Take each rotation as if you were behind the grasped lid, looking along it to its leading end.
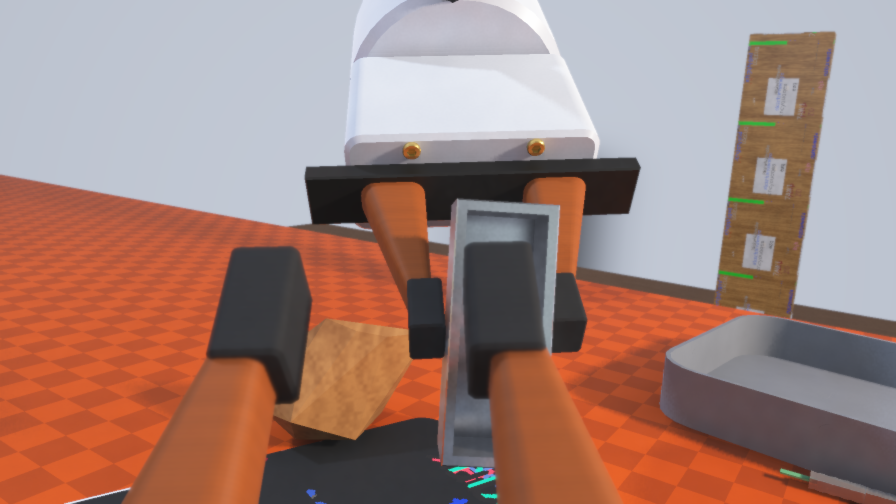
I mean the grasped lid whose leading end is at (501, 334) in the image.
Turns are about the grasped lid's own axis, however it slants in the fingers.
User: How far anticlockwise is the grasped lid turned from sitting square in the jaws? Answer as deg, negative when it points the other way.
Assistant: +6
